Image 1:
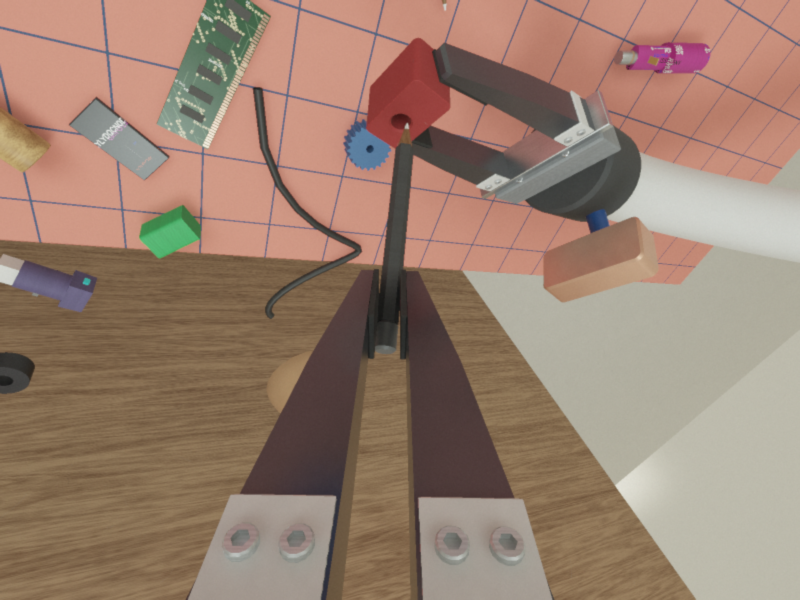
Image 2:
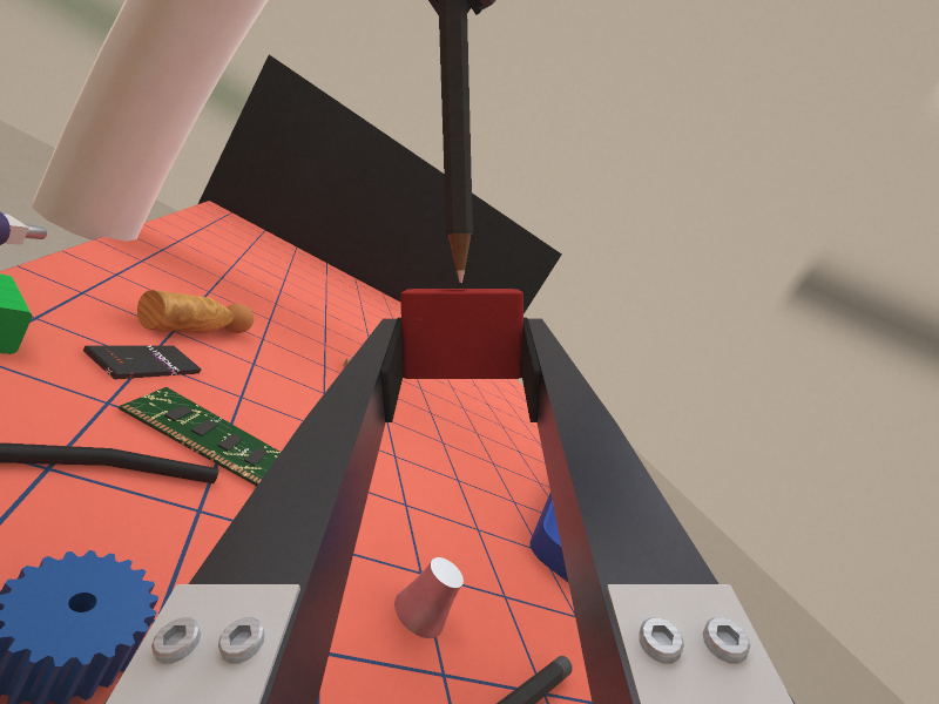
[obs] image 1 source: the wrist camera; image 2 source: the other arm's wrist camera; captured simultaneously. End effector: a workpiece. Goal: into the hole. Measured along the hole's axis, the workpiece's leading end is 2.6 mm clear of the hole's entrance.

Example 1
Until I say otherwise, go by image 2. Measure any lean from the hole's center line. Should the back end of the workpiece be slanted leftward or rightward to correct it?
It should be slanted rightward.
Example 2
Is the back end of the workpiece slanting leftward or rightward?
It slants leftward.
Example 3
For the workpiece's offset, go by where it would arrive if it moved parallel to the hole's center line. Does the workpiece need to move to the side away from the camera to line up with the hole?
Yes
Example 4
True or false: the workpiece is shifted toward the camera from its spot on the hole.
True
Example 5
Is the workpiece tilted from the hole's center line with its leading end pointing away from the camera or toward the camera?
toward
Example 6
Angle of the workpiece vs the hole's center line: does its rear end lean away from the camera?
yes
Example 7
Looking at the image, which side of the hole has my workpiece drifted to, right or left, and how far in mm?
Right, 3.5 mm
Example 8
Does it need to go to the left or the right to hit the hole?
left
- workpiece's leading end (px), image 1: [407, 124]
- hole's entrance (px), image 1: [400, 123]
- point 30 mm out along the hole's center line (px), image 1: [398, 174]
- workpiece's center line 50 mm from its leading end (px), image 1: [398, 215]
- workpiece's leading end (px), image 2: [461, 282]
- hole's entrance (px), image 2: [450, 290]
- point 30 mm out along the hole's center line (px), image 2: [449, 192]
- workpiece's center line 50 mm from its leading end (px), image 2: [456, 115]
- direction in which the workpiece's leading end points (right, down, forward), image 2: [0.03, 0.99, 0.15]
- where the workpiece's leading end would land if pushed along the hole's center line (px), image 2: [461, 290]
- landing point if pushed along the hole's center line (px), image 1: [407, 120]
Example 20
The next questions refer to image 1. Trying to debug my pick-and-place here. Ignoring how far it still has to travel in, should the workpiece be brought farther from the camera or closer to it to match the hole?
Farther
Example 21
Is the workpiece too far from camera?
No
